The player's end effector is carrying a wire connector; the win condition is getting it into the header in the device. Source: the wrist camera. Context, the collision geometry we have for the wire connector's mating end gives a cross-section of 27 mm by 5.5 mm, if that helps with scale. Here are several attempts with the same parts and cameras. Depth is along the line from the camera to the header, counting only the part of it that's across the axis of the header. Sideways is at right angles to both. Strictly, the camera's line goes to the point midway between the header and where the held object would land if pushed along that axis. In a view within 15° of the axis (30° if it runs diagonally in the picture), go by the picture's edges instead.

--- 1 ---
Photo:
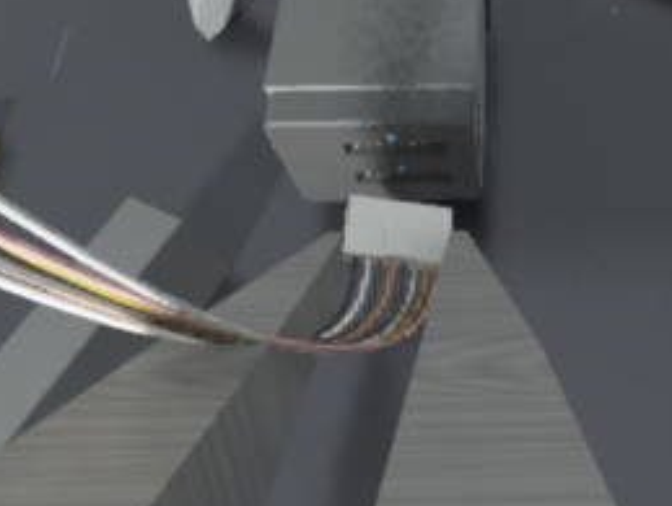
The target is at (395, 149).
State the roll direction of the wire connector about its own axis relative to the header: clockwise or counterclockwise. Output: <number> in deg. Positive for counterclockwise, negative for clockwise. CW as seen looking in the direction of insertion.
-22
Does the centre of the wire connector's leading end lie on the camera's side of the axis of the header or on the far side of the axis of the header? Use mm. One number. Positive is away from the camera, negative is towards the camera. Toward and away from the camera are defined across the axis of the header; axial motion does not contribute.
5.1
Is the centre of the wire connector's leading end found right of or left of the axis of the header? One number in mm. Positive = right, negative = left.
2.4

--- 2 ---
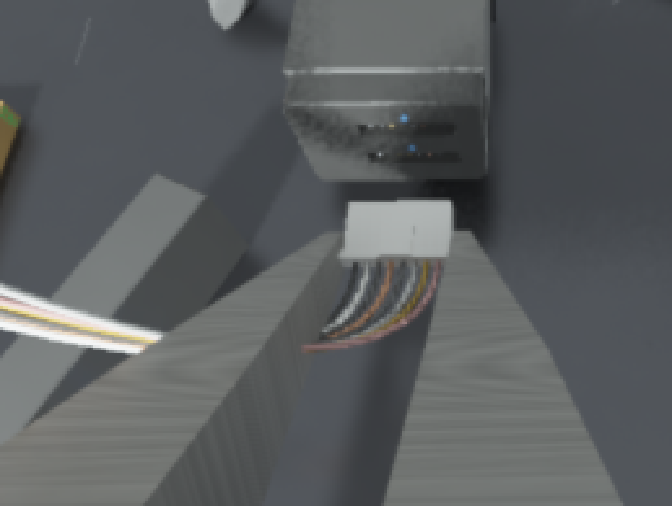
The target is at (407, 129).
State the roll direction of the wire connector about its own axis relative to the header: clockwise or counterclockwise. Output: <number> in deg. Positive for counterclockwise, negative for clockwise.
0
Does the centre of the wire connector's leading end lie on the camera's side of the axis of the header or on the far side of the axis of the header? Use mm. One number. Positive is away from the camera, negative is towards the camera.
0.0
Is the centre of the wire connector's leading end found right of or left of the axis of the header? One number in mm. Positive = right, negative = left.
0.0

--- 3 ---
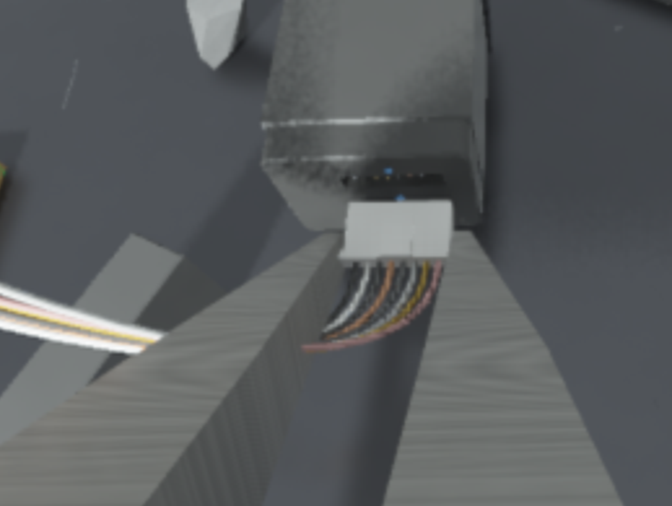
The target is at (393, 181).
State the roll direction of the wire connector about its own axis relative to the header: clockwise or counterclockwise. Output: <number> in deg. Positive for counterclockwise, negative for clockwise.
-2
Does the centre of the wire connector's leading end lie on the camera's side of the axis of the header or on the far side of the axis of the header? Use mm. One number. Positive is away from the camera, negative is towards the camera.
1.7
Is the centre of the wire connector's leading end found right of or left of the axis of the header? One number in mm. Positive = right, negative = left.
2.8

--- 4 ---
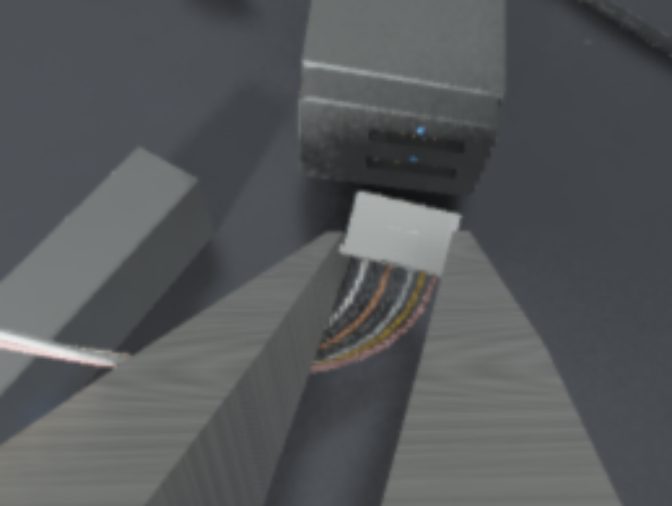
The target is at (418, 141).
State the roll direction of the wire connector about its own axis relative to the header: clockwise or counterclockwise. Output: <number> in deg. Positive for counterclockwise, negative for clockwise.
2
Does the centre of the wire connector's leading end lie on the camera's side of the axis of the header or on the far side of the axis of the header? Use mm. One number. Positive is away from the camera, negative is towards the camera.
-3.6
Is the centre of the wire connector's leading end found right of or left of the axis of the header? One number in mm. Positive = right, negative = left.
-1.2

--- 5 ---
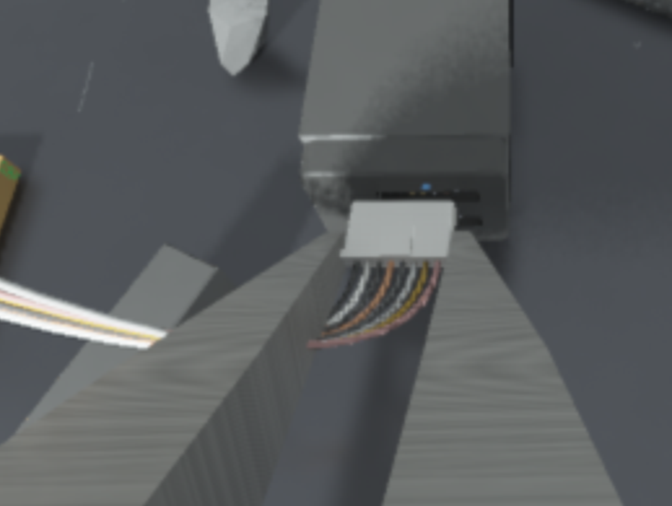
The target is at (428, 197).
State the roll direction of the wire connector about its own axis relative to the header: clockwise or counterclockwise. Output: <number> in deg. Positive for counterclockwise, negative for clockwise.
4
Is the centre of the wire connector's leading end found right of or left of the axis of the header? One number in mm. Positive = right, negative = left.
-6.2

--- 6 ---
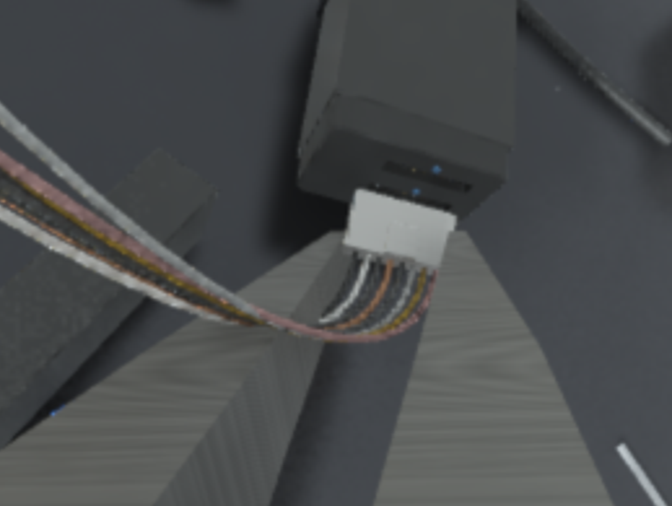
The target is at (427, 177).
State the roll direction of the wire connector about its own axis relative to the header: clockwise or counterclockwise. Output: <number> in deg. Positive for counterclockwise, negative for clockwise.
6
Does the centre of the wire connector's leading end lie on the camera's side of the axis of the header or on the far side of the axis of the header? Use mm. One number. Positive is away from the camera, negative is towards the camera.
-12.7
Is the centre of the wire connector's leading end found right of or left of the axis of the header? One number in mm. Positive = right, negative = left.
-5.5

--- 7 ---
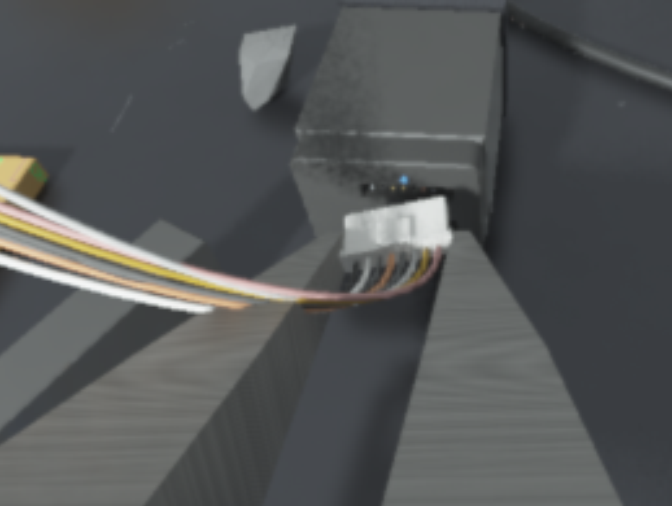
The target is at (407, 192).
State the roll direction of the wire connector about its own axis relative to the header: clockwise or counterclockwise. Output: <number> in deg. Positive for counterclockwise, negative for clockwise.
7
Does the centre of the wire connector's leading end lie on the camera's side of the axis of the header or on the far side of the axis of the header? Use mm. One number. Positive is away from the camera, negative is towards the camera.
-5.9
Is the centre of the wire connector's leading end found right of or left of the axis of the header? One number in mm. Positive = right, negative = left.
-1.4

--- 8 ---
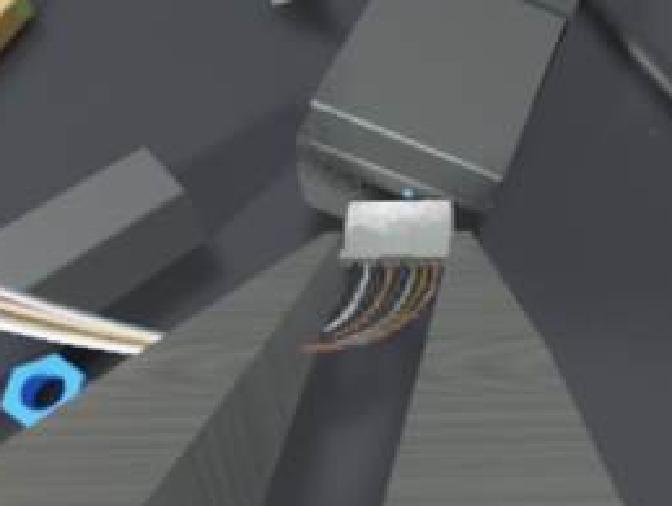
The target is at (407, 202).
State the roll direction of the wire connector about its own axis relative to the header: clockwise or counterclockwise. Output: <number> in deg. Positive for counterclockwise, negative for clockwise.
14
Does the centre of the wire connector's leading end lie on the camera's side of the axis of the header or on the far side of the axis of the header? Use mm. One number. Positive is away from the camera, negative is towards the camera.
-5.6
